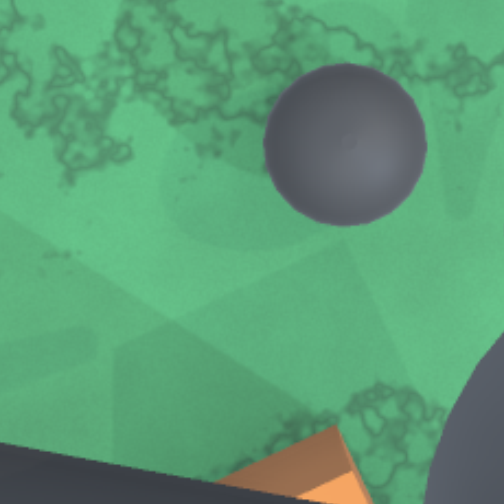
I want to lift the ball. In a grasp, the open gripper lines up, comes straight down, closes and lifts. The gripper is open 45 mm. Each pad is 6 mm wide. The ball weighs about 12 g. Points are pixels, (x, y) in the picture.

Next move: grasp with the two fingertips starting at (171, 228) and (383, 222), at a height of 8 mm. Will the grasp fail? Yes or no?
Yes
